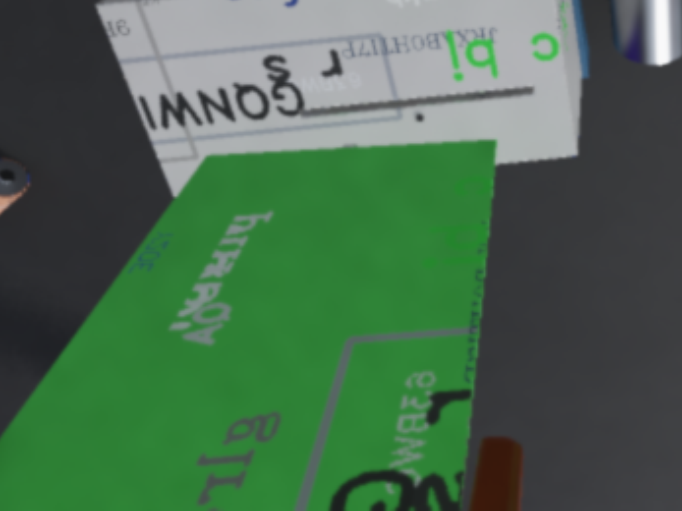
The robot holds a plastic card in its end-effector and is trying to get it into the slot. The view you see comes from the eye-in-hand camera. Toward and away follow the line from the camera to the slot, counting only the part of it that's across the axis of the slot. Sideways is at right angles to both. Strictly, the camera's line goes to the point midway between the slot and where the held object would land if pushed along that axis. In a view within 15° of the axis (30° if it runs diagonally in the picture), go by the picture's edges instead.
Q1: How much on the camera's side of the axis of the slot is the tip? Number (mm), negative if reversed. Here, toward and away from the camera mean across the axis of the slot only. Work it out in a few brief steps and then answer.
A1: Tip at (354, 148), slot at (416, 102)
Gap along the axis ≈ 31.6 mm
Pushed straight in, it lands at (394, 73)
Its miss has a component of 17.9 px toward the camera
Scale that way ≈ 3.77 px/mm
Offset = 17.9 / 3.77 = 4.7 mm
Answer: 4.7
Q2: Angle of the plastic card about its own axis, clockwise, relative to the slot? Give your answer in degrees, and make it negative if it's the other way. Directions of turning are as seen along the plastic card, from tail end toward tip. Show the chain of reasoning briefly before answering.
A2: Across its tip, its midline runs from (215, 155) to (489, 140)
Matched to the slot, that would run from (218, 167) to (488, 129)
So it's rolled about 6° clockwise
Answer: 6
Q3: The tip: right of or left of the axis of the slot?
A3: left
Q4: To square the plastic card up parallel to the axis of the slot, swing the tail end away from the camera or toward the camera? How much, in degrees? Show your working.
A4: Tip at (354, 148)
50 mm back along its center line: (272, 349)
If it were straight, that would be at (245, 352)
The difference has a component of 11.5 px toward the camera
At about 5.57 px/mm, that's 11.5 / 5.57 = 2.1 mm
Its tail end leans asin(2.1 / 50) = 2° that way, so its tip points away from the camera
Answer: away, 2°
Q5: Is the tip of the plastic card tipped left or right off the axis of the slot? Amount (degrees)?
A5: left, 3°
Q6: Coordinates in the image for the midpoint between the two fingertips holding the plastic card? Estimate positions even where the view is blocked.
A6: (238, 445)
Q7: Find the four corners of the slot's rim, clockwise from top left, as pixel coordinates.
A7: (299, 110), (531, 86), (532, 94), (301, 117)
